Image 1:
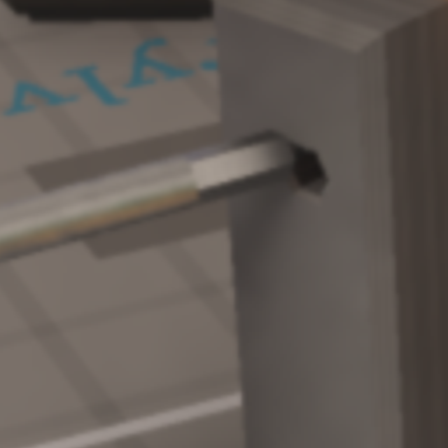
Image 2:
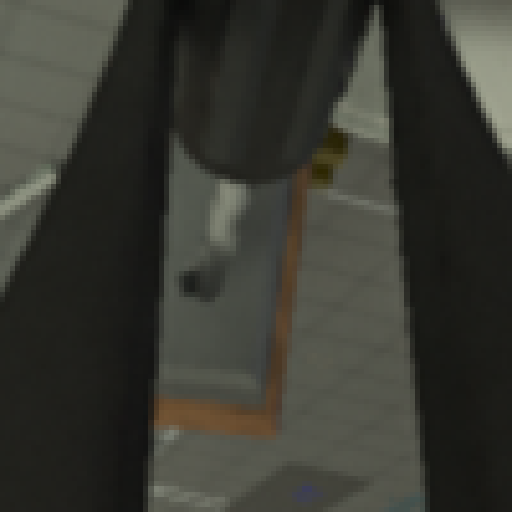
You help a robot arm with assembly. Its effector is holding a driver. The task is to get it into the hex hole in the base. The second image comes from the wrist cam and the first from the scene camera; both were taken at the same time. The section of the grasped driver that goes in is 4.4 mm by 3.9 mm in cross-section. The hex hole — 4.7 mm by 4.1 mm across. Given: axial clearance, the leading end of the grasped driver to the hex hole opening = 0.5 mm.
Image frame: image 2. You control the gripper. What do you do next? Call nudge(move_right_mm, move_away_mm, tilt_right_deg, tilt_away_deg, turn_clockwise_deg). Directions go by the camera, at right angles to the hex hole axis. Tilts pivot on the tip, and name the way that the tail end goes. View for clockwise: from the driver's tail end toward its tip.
nudge(-1.3, 2.1, -8, 8, 4)
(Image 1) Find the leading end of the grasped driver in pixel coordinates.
x=282, y=153
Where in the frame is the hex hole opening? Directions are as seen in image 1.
x=304, y=173
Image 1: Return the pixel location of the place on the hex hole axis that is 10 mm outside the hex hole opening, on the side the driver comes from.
x=220, y=216
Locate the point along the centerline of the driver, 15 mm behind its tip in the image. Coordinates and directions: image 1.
x=132, y=196
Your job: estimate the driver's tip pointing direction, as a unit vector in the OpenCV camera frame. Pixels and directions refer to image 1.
[0.80, -0.26, 0.54]
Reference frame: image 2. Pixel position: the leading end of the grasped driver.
x=207, y=289
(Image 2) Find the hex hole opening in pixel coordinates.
x=195, y=281
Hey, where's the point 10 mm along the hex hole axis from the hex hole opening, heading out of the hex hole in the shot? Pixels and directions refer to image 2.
x=188, y=253
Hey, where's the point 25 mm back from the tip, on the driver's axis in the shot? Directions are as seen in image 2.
x=221, y=233
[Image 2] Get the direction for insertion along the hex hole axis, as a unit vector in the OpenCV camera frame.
[0.07, 0.54, 0.84]
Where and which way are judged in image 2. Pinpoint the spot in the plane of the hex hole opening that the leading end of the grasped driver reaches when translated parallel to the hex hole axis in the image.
x=208, y=291
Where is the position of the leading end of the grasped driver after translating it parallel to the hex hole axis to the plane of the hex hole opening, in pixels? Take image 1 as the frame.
x=286, y=151
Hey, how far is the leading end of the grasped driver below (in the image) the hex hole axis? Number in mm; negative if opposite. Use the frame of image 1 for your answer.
-2
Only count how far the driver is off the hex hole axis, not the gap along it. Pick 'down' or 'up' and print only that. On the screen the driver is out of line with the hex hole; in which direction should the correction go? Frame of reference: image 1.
down
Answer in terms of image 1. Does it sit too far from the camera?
Yes.
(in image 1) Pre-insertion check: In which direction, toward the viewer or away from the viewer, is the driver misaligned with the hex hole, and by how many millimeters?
Away from the viewer, 1 mm
